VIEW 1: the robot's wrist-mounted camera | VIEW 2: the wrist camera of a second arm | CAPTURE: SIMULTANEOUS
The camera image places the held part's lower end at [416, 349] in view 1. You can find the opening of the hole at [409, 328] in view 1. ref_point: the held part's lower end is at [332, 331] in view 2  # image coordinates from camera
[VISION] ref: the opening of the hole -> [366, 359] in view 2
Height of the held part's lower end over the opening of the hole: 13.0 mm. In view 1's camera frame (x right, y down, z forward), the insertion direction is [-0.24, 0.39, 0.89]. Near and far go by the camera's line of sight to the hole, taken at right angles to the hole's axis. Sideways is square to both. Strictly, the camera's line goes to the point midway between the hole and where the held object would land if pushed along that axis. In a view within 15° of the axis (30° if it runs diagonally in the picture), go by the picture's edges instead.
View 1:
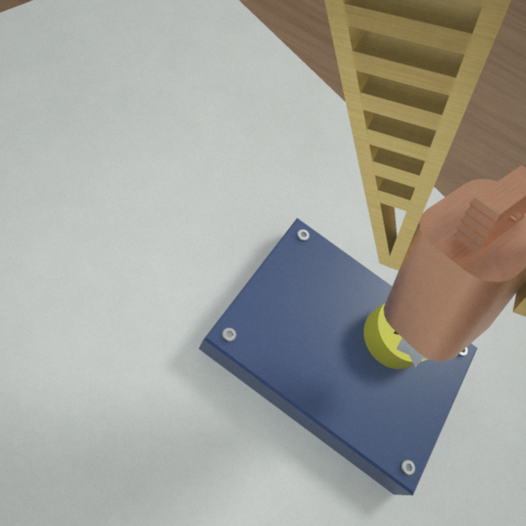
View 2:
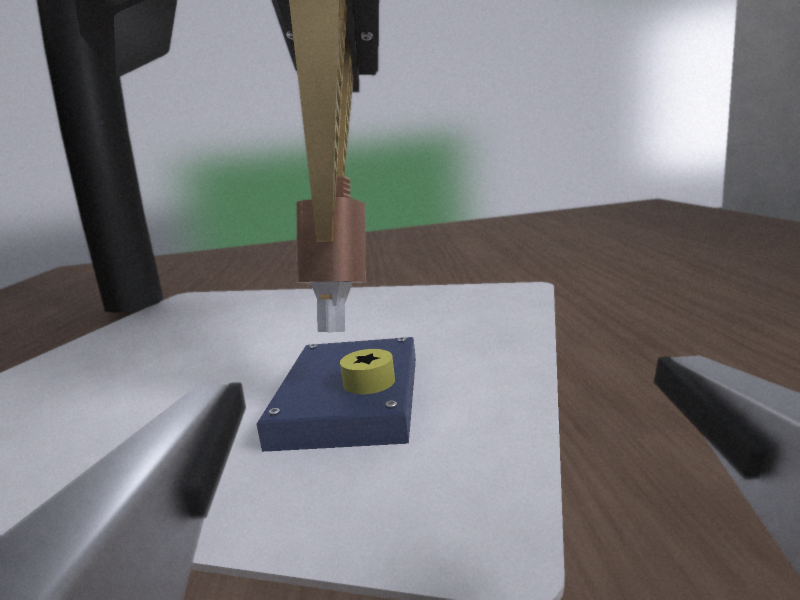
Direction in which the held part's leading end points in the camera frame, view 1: [-0.02, 0.60, 0.80]
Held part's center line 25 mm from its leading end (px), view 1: [445, 300]
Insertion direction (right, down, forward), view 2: [0.10, 0.95, 0.28]
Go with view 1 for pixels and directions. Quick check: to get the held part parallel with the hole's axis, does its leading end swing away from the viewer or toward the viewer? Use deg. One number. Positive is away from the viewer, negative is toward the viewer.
-5
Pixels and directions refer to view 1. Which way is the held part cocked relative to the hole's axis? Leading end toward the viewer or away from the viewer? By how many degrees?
5° away
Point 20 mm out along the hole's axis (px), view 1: [445, 307]
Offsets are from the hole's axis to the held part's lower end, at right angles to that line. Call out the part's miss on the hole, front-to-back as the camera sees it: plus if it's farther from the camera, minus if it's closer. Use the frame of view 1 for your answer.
-10.5 mm
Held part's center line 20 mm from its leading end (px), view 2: [331, 281]
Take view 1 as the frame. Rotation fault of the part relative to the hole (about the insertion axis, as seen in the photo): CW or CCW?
CW
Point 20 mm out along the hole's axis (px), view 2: [360, 312]
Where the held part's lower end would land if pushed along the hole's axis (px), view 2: [336, 361]
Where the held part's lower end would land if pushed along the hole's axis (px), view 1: [394, 359]
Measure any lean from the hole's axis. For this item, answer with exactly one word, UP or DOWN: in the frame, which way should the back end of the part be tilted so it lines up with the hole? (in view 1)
DOWN
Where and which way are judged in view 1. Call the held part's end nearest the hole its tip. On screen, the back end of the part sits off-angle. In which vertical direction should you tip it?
Down
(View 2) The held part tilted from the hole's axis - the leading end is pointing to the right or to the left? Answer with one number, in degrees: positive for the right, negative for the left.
-7
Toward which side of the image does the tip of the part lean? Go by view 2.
Left
